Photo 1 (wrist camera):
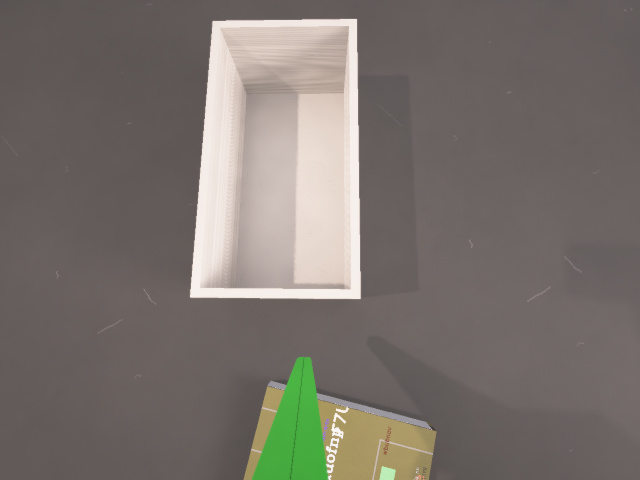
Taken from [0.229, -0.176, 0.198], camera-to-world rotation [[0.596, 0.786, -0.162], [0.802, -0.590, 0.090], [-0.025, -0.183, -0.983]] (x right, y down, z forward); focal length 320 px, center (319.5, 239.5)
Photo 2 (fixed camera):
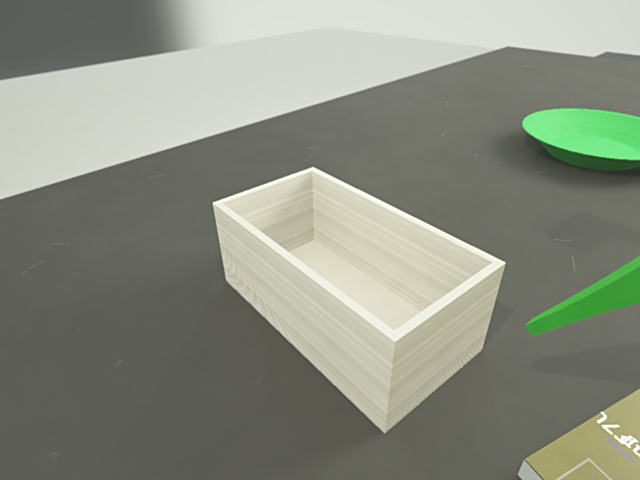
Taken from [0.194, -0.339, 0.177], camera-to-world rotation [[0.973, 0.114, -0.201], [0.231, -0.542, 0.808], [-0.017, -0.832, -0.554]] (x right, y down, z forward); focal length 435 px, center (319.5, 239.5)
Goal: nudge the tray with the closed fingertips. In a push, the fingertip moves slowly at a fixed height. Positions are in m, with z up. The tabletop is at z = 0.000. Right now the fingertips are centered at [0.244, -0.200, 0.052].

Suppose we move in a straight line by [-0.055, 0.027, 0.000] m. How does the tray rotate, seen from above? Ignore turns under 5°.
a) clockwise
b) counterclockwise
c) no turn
c
